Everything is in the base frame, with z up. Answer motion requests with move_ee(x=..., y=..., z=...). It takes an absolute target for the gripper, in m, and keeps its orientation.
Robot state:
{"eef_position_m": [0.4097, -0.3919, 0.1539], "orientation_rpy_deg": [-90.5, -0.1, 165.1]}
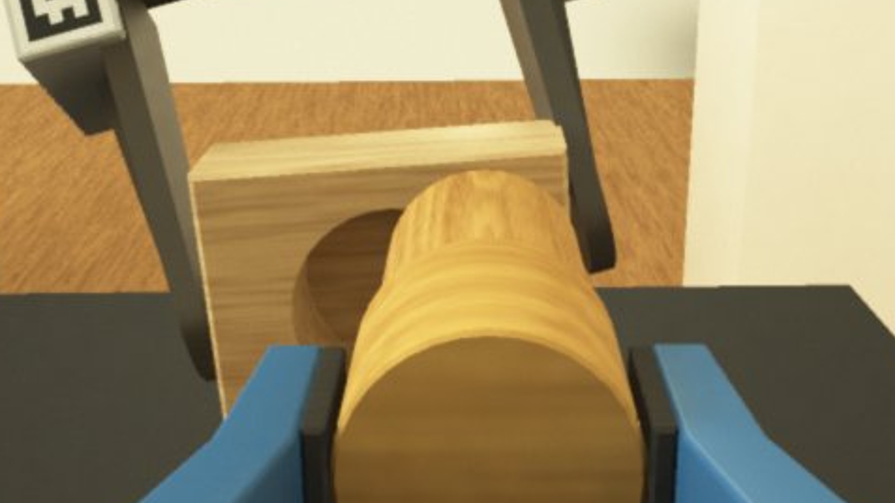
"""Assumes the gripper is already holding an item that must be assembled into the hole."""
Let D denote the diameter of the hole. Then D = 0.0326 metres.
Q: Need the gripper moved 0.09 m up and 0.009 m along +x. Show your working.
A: Now at [0.4097, -0.3919, 0.1539]
Move by [0.0090, 0.0000, 0.0900]
x: 0.4097 + 0.0090 = 0.4187
y: -0.3919 + 0.0000 = -0.3919
z: 0.1539 + 0.0900 = 0.2439
So: move_ee(x=0.4187, y=-0.3919, z=0.2439)
